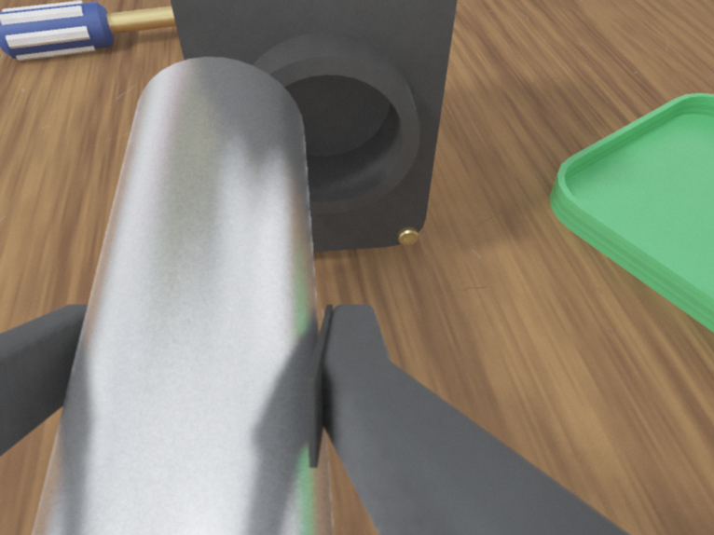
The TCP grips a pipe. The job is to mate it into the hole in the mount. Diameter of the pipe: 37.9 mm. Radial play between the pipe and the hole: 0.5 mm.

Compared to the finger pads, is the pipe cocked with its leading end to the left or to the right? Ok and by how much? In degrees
6° left
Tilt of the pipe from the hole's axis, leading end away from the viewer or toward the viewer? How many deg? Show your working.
Leading end at [222, 133]
50 mm back along its center line: [209, 305]
If it were straight, that would be at [207, 300]
The difference has a component of 5.4 px away from the viewer
At about 3.6 px/mm, that's 5.4 / 3.6 = 1.5 mm
Its back end leans asin(1.5 / 50) = 2° that way, so its leading end points toward the viewer
Answer: 2° toward
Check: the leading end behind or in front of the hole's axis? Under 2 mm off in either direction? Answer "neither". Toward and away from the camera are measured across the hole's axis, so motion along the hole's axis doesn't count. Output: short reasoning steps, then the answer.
Leading end at [222, 133], hole at [328, 145]
Gap along the axis ≈ 6.6 mm
Pushed straight in, it lands at [224, 117]
Its miss has a component of 25.7 px toward the viewer
Scale that way ≈ 3.43 px/mm
Offset = 25.7 / 3.43 = 7.5 mm
Answer: in front
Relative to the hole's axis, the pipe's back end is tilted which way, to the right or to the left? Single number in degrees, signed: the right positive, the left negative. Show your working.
Leading end at [222, 133]
50 mm back along its center line: [209, 305]
If it were straight, that would be at [207, 300]
The difference has a component of 1.2 px to the right
At about 5.86 px/mm, that's 1.2 / 5.86 = 0.2 mm
Its back end leans asin(0.2 / 50) = 0° that way
Answer: 0
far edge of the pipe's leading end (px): [229, 193]
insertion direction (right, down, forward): [-0.11, -0.75, 0.65]
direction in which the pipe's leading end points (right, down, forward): [-0.11, -0.77, 0.62]
